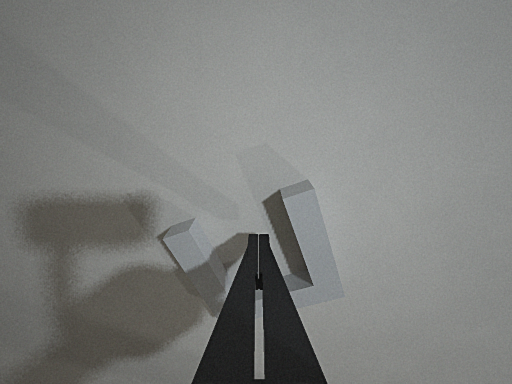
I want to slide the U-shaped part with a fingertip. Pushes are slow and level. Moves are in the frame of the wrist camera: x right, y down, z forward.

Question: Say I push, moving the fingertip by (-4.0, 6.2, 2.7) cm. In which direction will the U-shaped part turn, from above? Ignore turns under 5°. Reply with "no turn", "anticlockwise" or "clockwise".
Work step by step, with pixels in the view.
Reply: The push goes from (258, 241) to (210, 306).
In the view, it goes mostly down.
The center of mass is at (264, 270).
The push's line passes left of the center of mass.
Pushing down, left of the center of mass, turns it counterclockwise.
Answer: anticlockwise
